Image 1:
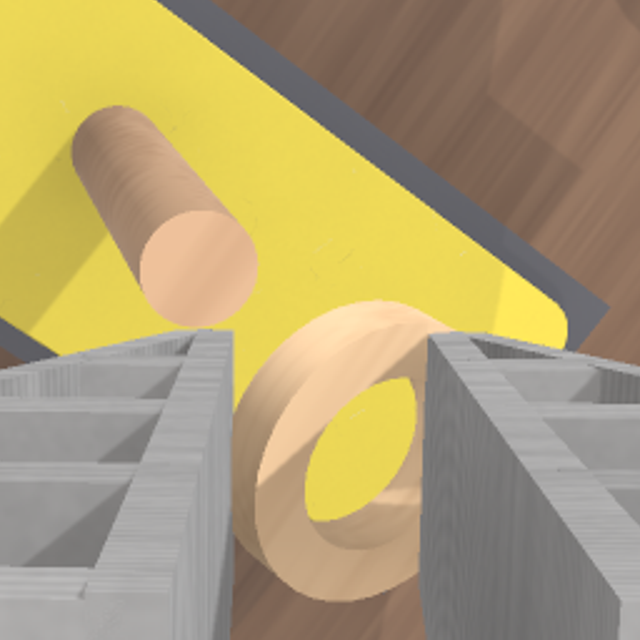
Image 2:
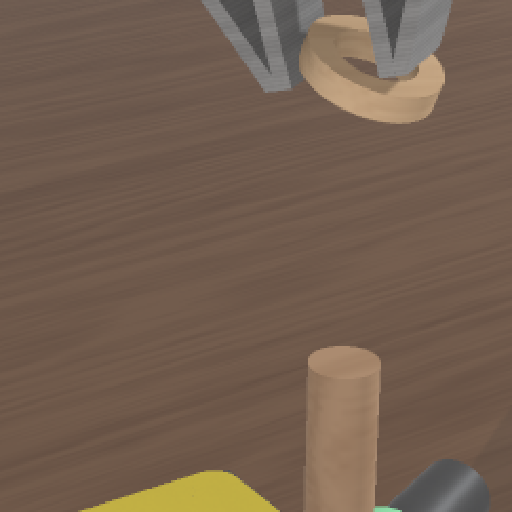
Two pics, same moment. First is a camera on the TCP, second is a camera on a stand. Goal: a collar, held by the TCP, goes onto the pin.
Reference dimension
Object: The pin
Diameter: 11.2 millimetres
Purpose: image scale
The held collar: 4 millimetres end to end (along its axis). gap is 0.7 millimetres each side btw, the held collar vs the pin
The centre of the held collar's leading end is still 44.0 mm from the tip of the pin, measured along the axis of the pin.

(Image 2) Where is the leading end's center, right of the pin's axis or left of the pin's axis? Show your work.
Leading end at (365, 82), pin at (344, 362)
Gap along the axis ≈ 44.0 mm
Pushed straight on, it lands at (355, 363)
Its miss has a component of 10.9 px right
Scale that way ≈ 6.62 px/mm
Offset = 10.9 / 6.62 = 1.6 mm
So: Right

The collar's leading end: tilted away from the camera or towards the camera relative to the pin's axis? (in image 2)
Away

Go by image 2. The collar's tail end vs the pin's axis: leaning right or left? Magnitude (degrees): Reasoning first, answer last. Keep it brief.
Leading end at (365, 82)
10 mm back along its center line: (390, 21)
If it were straight, that would be at (368, 11)
The difference has a component of 22.6 px right
At about 7.34 px/mm, that's 22.6 / 7.34 = 3.1 mm
Its tail end leans asin(3.1 / 10) = 18° that way, so its leading end points left
So: Right, 18°
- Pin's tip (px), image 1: (199, 269)
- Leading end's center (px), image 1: (343, 438)
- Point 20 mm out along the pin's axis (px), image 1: (245, 335)
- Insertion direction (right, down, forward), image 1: [-0.18, -0.32, 0.93]
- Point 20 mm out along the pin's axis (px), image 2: (348, 240)
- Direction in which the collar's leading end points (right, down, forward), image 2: [-0.31, 0.72, 0.62]
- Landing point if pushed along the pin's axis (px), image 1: (216, 267)

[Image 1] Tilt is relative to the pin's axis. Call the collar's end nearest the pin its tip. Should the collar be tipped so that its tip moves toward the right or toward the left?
Its tip should move toward the right.
